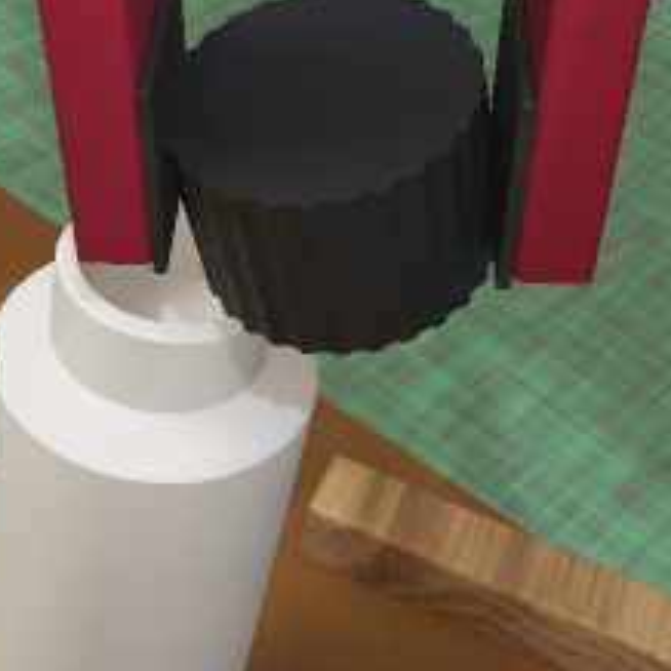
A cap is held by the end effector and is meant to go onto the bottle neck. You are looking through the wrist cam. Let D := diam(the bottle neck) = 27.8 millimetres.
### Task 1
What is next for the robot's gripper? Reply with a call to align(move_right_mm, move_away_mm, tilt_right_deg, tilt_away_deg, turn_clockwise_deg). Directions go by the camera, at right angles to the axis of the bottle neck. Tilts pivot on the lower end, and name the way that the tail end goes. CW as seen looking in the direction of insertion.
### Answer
align(-19.9, 5.4, 18, 10, 0)
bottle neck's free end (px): [170, 259]
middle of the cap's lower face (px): [348, 237]
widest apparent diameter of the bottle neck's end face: 219 px
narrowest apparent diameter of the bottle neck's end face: 143 px
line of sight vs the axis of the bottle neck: 49°
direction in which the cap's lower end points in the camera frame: [0.21, 0.70, 0.69]
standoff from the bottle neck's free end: 13.2 mm
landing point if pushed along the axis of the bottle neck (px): [327, 322]
